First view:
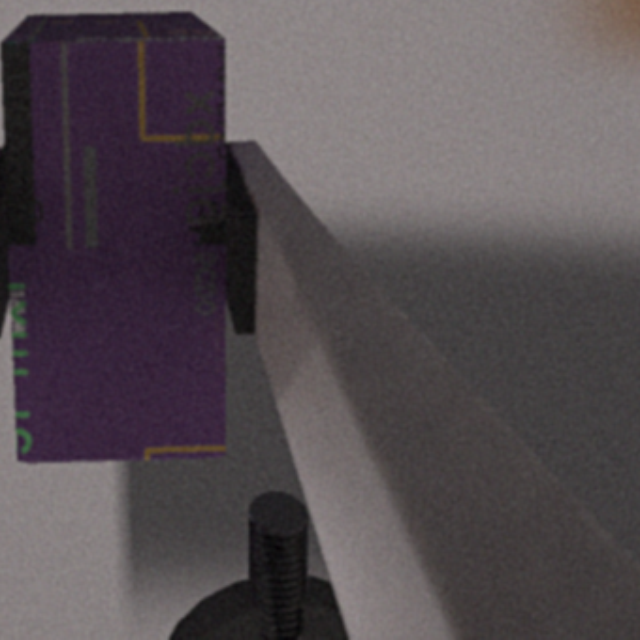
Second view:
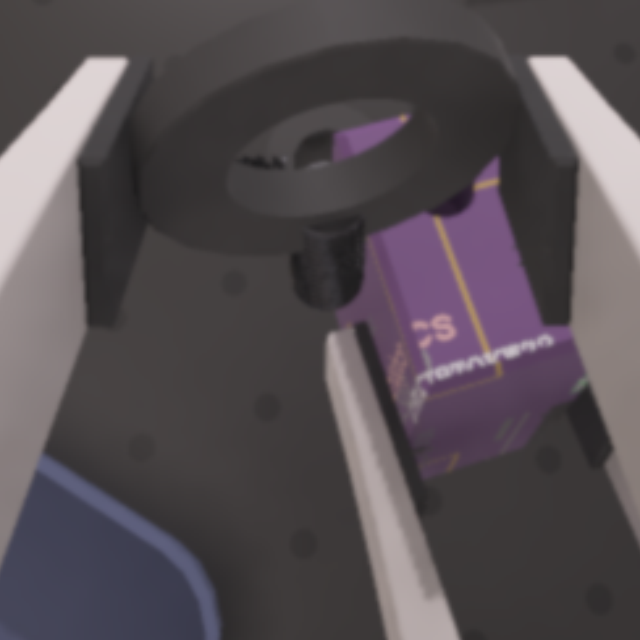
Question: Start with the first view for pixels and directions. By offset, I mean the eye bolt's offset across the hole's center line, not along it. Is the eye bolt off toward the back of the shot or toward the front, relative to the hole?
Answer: Toward the front
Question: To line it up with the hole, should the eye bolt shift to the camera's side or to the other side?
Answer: the other side
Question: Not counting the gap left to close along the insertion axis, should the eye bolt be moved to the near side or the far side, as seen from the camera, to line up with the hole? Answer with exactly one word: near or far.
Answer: far
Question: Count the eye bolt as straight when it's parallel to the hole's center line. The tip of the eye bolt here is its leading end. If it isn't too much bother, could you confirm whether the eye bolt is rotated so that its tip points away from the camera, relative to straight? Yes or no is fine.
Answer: No
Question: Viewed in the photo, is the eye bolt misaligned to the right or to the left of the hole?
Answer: Right
